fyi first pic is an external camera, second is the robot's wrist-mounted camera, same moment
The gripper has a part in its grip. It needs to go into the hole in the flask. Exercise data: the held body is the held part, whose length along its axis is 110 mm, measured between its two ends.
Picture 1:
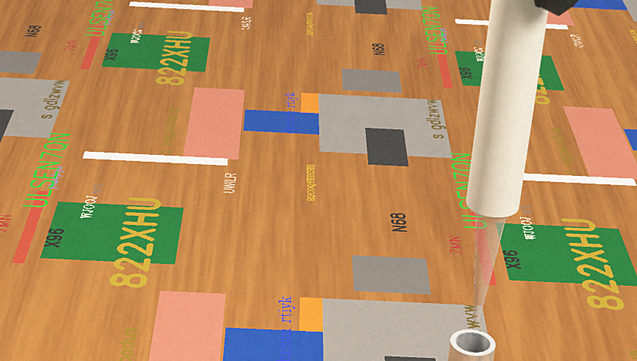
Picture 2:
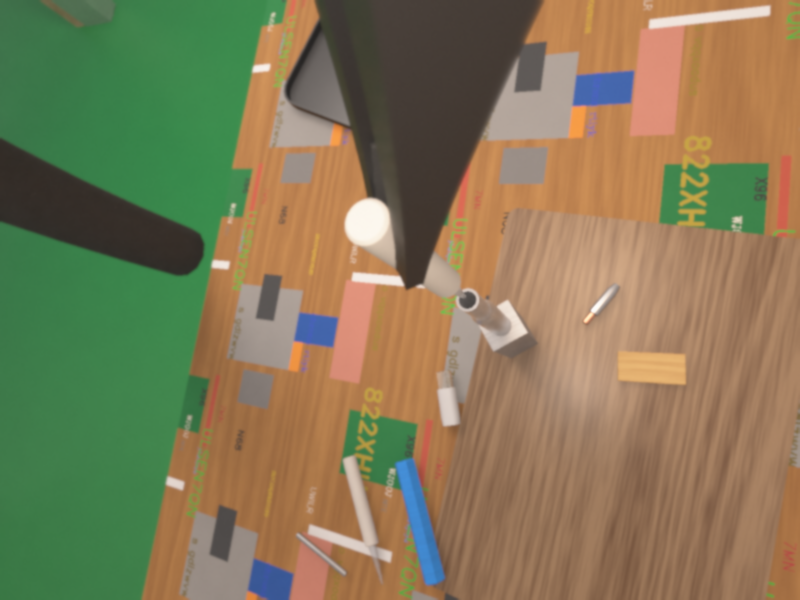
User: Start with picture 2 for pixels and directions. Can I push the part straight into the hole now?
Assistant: Yes. It's lined up and straight, so guide it straight in.
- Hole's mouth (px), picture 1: (472, 342)
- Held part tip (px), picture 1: (476, 321)
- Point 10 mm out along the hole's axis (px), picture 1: (477, 309)
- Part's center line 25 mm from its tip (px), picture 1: (488, 234)
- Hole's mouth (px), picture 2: (467, 300)
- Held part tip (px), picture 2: (464, 296)
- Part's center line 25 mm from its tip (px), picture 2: (450, 286)
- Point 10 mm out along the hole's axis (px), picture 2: (462, 296)
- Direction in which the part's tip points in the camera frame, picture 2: [0.36, 0.16, 0.92]
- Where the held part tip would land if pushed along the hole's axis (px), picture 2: (467, 299)
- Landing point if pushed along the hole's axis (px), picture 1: (473, 343)
